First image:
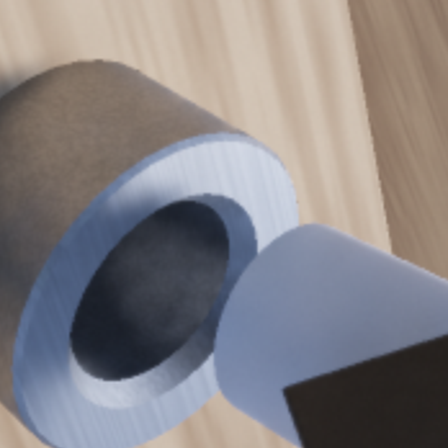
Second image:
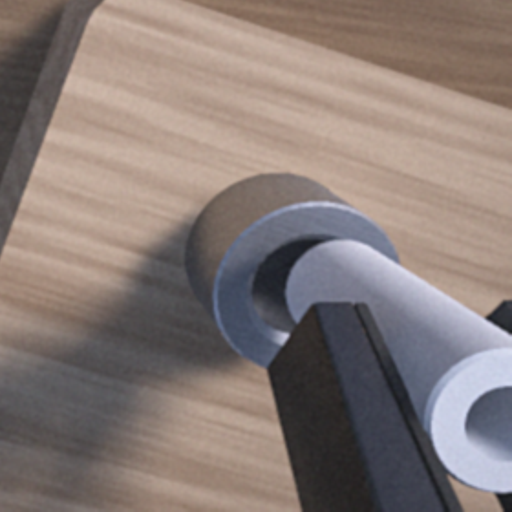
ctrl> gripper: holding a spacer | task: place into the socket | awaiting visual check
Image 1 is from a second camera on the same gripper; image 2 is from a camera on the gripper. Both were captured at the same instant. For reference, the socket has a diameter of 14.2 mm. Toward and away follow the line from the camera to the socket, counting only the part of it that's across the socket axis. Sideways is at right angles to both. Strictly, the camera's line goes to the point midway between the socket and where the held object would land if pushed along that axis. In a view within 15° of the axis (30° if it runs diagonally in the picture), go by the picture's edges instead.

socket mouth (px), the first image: (165, 303)
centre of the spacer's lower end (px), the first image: (286, 318)
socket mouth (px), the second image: (309, 292)
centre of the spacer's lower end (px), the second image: (340, 291)
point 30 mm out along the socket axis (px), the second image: (470, 451)
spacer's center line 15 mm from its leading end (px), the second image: (413, 349)
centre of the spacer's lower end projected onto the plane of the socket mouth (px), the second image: (311, 265)
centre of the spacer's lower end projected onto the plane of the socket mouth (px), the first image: (201, 259)
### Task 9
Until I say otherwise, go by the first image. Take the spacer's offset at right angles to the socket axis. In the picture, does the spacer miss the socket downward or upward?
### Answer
It misses upward in the picture.
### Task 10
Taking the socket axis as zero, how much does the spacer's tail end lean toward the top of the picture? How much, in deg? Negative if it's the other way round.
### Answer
6
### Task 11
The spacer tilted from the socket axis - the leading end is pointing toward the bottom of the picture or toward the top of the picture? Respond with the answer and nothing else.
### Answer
down
